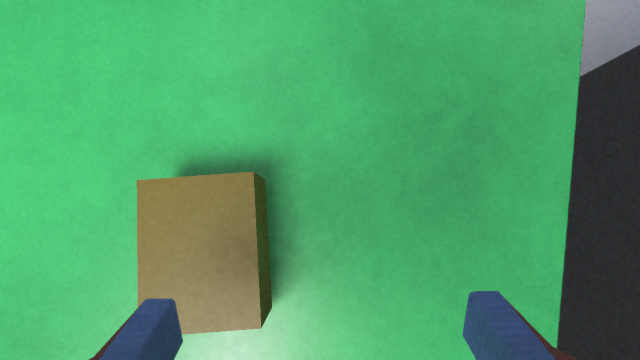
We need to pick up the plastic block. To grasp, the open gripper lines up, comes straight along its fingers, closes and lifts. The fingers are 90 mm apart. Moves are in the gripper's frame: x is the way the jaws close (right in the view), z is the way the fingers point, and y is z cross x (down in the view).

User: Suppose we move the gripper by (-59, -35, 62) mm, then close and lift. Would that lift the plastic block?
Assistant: No
